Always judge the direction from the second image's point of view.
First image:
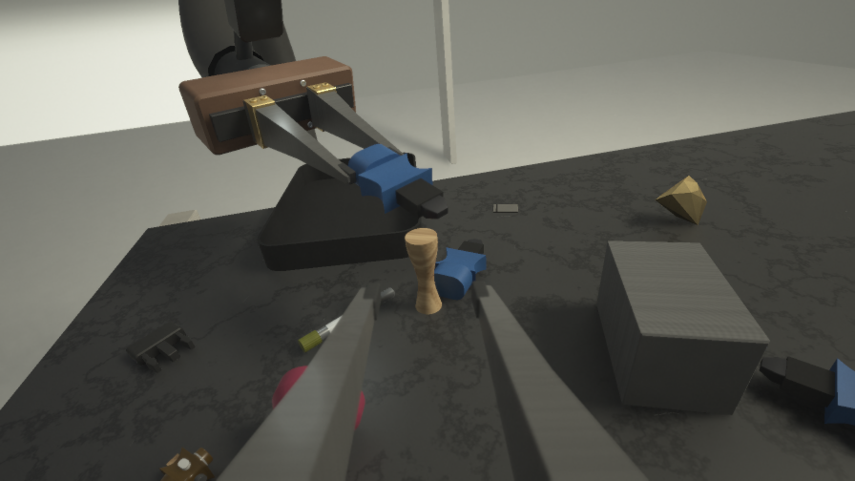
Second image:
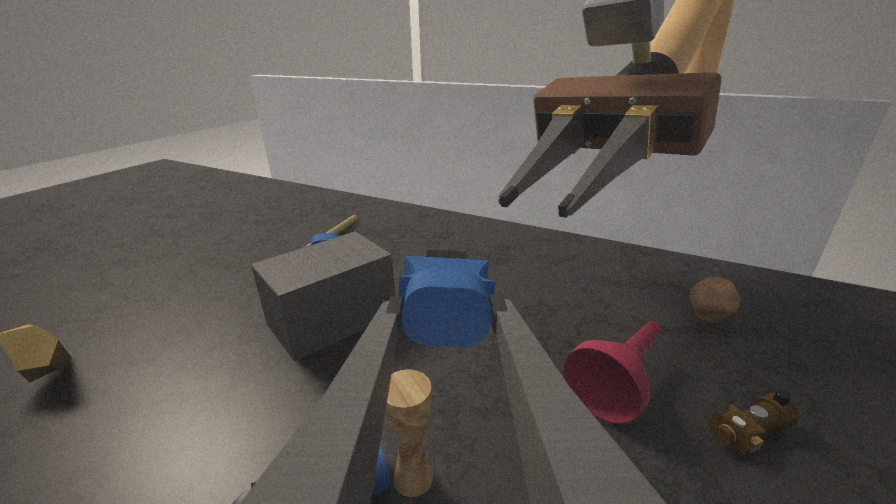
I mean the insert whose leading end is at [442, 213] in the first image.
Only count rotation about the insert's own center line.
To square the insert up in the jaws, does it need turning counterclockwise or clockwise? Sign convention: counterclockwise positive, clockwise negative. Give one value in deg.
4
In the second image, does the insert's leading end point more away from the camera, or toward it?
away
